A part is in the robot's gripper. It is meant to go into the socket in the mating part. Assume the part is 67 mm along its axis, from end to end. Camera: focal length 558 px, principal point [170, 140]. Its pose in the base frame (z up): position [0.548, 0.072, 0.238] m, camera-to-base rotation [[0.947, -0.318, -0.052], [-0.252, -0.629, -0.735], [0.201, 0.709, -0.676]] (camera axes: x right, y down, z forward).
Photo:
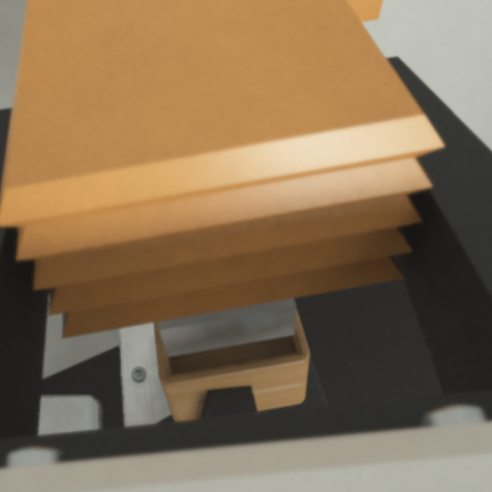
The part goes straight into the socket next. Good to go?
Yes. It's lined up and straight, so slide it straight in.
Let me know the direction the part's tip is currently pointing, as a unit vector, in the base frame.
[-0.14, -0.99, 0.05]
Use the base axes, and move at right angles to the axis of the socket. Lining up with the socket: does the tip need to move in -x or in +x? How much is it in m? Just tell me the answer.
+x, 0.0001 m
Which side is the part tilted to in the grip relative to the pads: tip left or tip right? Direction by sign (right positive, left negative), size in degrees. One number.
0.1
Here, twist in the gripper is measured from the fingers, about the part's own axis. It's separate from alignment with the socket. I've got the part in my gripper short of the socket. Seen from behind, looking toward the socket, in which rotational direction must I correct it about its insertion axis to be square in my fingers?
Clockwise
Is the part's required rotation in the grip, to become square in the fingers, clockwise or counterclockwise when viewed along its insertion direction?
Clockwise
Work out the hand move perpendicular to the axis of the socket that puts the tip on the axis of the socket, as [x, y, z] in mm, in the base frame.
[0.1, 0.0, 0.0]
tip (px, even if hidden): [219, 292]
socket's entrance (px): [221, 304]
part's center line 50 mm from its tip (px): [197, 125]
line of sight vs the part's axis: 30.0°
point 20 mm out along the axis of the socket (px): [215, 253]
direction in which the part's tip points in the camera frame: [0.13, 0.70, 0.70]
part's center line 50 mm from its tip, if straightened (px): [198, 126]
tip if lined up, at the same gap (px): [220, 292]
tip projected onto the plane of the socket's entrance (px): [221, 304]
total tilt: 0.2°
